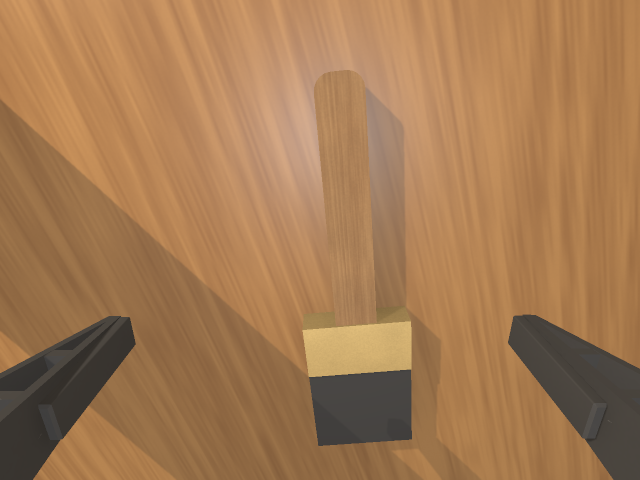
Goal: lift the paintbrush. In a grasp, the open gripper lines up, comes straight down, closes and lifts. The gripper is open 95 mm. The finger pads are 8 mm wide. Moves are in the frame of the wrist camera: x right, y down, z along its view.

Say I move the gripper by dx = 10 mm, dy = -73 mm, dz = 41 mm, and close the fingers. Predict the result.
It's held firmly, and lifts cleanly.

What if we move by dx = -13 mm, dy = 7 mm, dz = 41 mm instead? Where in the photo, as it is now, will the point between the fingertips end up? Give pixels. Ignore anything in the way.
(286, 321)

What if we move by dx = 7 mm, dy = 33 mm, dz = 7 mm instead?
(345, 444)
